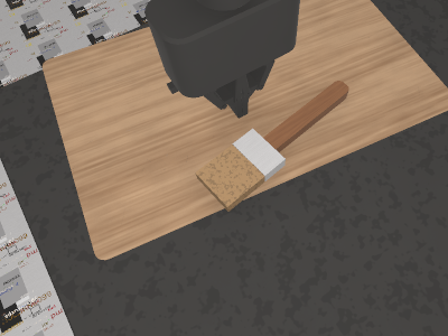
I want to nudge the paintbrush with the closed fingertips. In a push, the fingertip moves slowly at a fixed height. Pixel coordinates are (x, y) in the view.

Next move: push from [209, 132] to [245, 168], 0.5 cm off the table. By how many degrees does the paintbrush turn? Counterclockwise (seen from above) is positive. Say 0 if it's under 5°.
19
